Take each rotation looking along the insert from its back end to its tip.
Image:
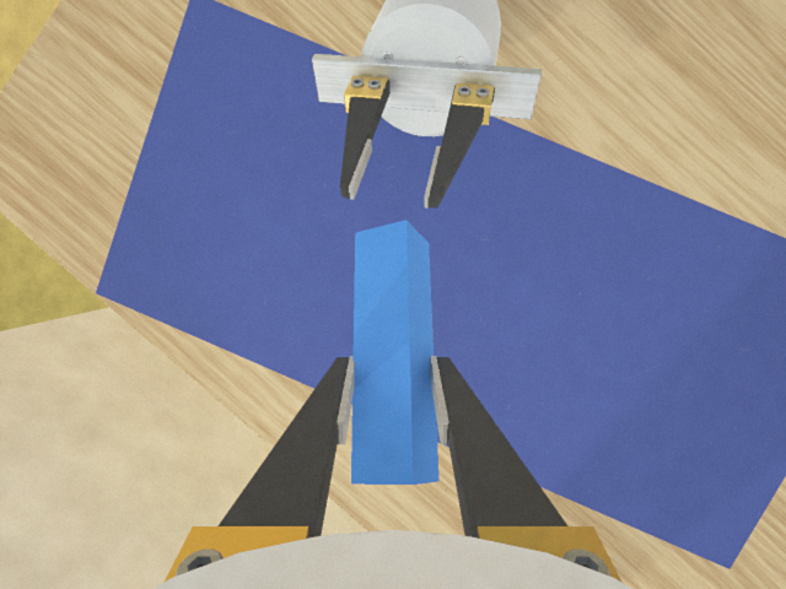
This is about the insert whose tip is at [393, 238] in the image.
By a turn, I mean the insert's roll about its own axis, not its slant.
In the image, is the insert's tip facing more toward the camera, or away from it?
away

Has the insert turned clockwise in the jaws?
no
